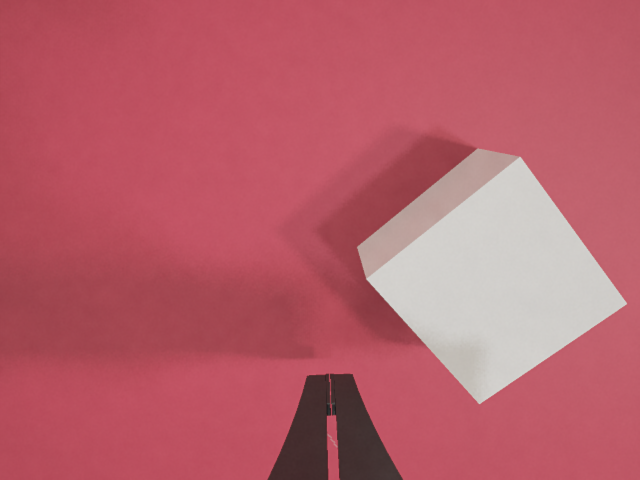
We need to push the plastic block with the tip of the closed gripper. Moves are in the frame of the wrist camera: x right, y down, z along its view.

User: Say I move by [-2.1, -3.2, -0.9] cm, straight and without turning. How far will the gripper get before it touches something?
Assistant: All the way

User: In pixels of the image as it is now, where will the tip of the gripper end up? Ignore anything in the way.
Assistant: [260, 282]

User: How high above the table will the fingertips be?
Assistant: 1.2 cm

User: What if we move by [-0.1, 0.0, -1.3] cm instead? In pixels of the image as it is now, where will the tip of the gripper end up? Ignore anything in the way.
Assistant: [328, 393]

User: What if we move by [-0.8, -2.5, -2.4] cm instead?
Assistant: [300, 314]
